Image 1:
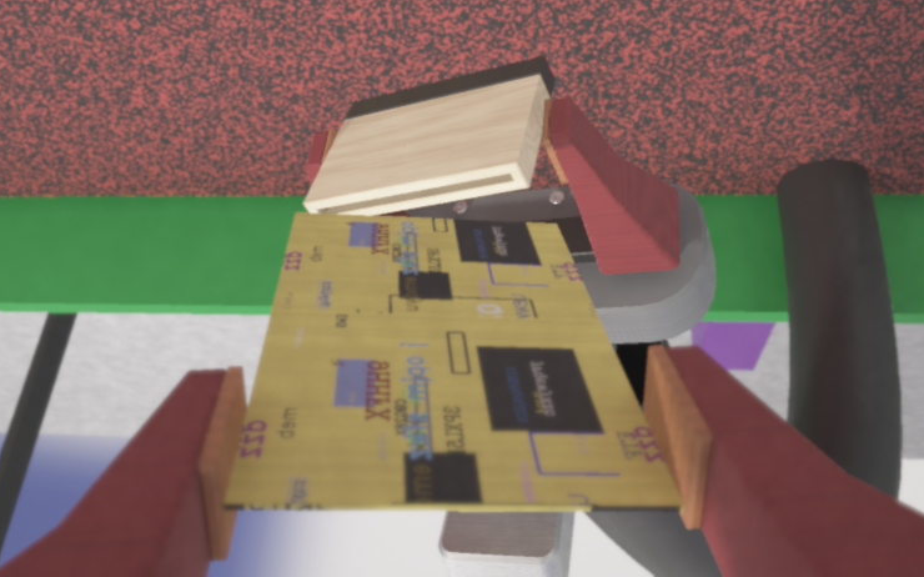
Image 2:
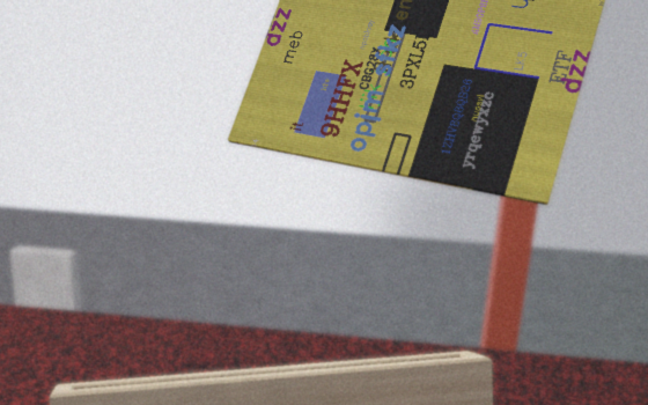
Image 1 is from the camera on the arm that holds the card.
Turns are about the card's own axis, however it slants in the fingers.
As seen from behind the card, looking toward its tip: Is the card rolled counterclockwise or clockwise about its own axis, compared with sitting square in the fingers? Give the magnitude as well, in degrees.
5° clockwise

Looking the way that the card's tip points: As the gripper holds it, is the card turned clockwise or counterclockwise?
Clockwise

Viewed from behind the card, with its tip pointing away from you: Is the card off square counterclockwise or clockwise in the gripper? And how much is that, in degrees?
5° clockwise

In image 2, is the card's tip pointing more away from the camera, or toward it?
Toward

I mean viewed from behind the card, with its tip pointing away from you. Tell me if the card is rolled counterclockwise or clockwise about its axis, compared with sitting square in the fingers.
Clockwise
